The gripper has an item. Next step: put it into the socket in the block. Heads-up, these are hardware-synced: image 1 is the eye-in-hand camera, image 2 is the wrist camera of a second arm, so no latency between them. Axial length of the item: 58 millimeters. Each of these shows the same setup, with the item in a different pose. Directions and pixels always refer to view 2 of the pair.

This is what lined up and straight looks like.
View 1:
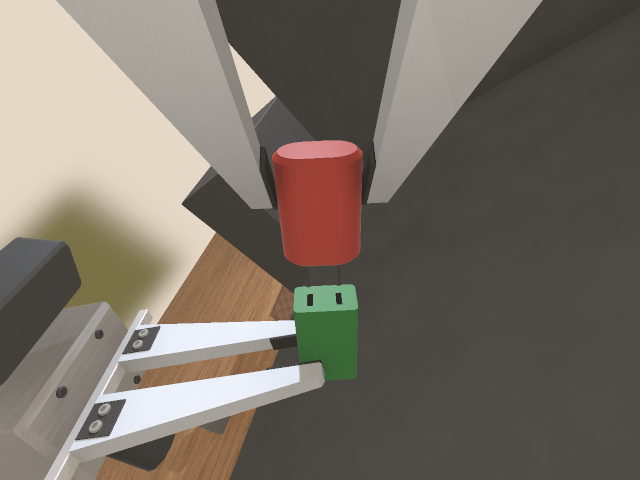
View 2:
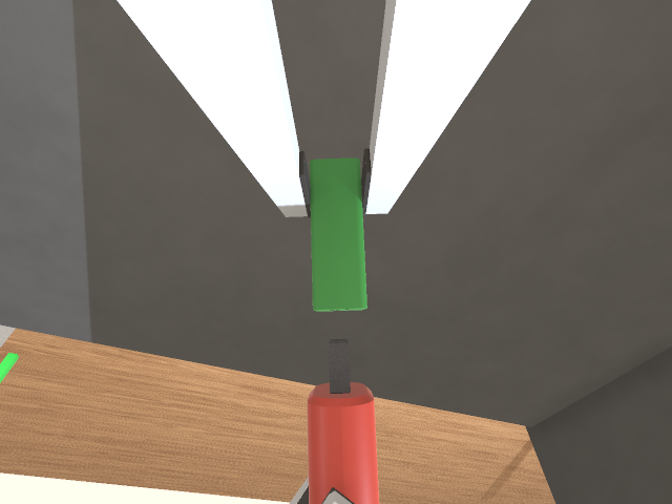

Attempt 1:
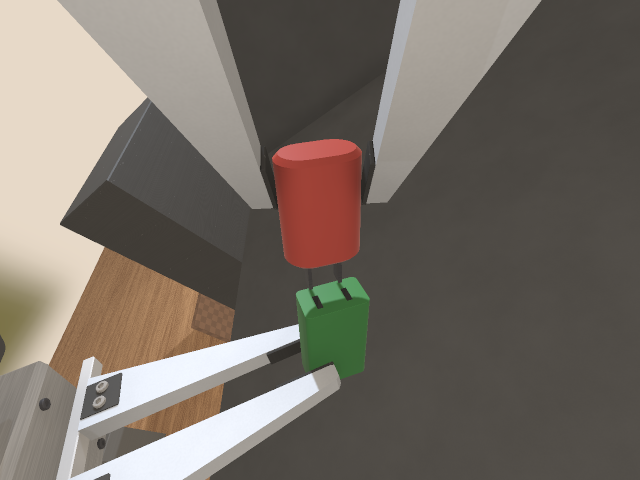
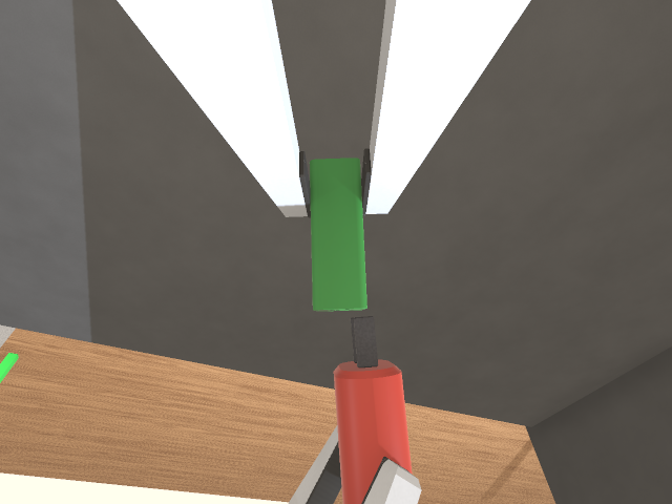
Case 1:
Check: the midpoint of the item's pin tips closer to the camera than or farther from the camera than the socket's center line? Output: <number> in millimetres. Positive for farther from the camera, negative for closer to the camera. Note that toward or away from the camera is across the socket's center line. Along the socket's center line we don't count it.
-0.7
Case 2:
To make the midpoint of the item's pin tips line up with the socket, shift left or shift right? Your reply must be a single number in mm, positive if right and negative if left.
-7.8
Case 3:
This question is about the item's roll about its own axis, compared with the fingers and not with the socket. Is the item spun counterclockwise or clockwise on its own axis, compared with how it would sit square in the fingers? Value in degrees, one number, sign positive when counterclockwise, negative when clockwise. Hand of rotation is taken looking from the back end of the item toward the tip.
15

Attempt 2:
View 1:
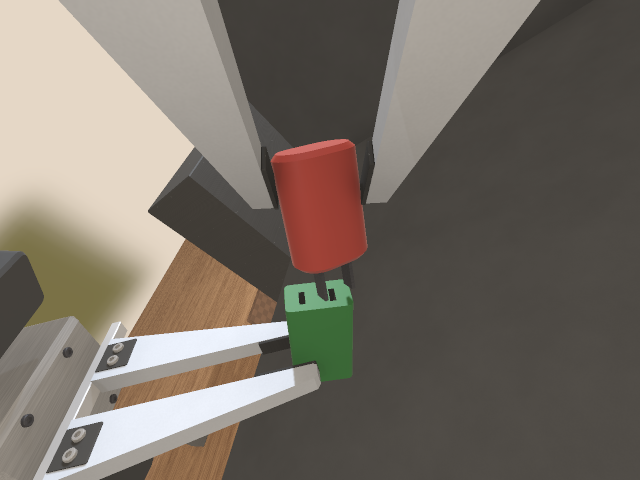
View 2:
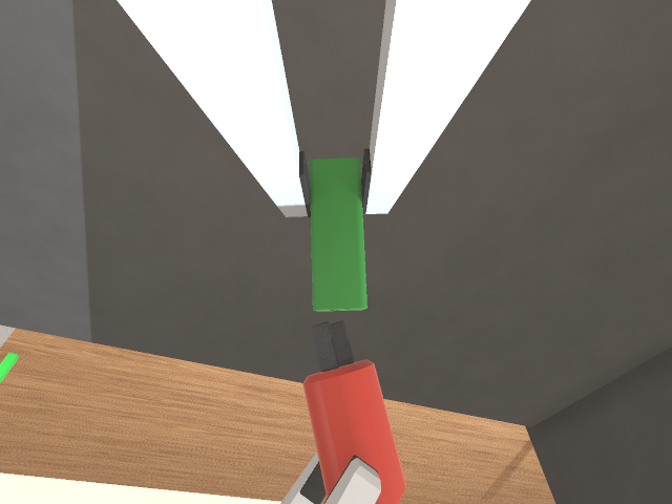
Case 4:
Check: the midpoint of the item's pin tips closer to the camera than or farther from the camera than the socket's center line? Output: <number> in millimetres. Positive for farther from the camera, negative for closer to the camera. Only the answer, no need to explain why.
7.9
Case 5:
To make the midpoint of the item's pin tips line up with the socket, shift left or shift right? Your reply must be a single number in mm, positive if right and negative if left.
3.5
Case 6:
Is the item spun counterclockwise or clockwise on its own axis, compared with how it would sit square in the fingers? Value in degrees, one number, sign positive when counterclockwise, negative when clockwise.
29

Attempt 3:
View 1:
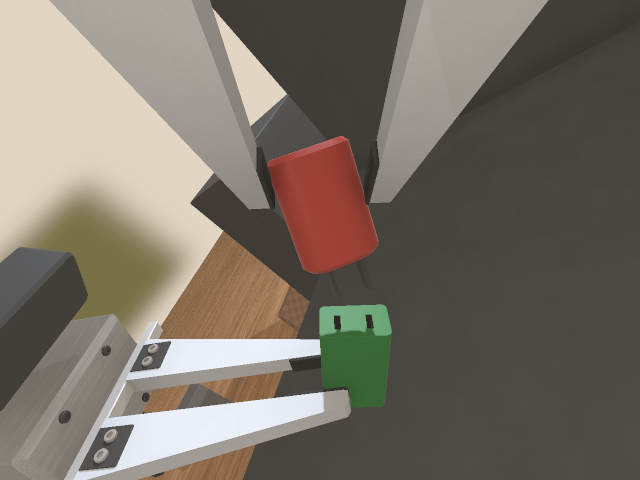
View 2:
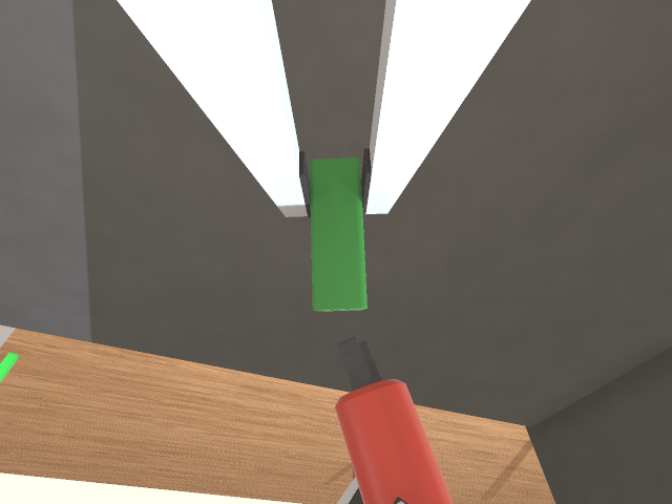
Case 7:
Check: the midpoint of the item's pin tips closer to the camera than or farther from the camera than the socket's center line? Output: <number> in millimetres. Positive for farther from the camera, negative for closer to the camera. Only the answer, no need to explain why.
0.4
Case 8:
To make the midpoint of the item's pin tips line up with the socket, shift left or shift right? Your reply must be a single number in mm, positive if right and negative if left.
-4.7
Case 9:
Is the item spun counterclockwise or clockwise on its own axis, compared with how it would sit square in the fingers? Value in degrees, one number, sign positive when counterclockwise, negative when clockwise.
14

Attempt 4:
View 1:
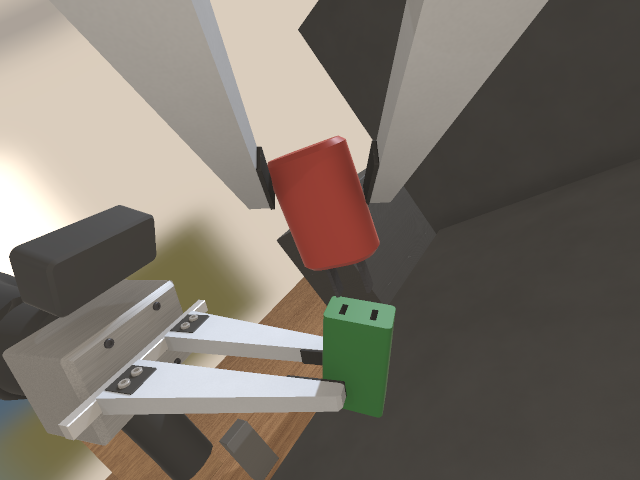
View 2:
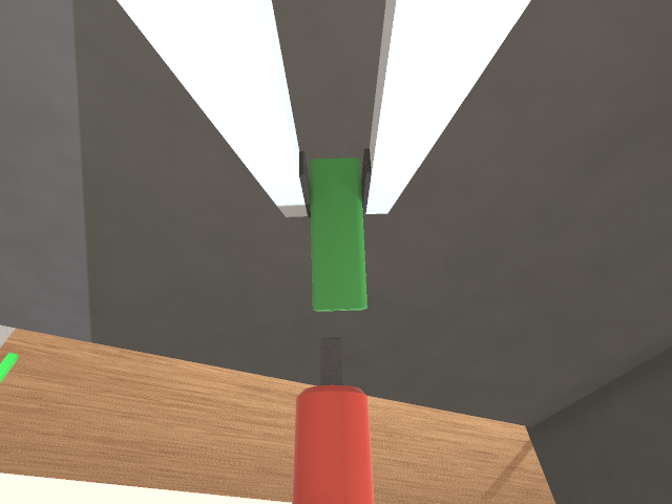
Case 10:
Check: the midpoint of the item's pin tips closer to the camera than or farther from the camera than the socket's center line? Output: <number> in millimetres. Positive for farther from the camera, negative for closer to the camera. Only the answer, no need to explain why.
-1.5
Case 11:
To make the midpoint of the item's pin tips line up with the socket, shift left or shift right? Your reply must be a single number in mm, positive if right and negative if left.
2.4
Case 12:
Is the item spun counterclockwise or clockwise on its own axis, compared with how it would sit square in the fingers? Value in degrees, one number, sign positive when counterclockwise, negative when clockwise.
-20

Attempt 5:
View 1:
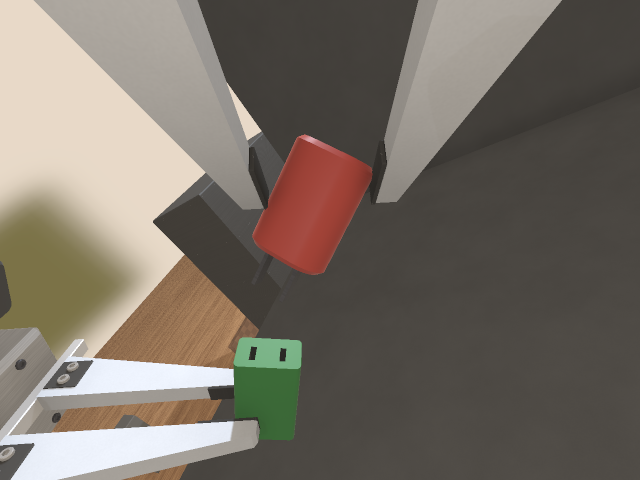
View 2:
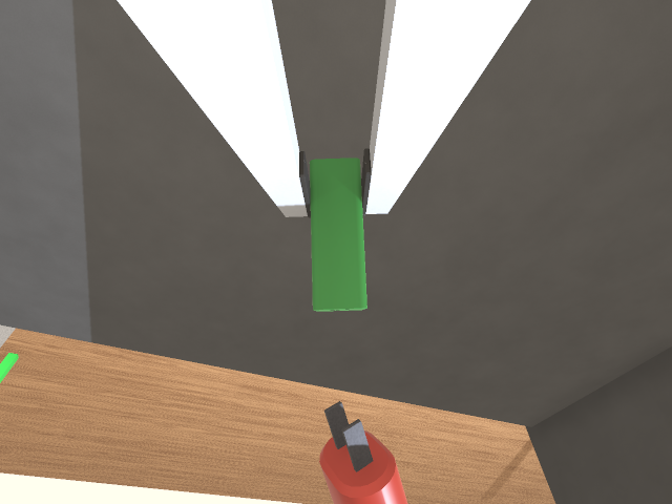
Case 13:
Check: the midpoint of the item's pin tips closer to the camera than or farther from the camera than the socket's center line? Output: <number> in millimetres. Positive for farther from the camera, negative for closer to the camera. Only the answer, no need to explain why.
-0.3
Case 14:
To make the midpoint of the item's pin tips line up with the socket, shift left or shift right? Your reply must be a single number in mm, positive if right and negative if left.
-0.1
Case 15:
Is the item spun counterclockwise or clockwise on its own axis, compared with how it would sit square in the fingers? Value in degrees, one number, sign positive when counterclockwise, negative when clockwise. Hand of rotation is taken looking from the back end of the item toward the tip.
-19
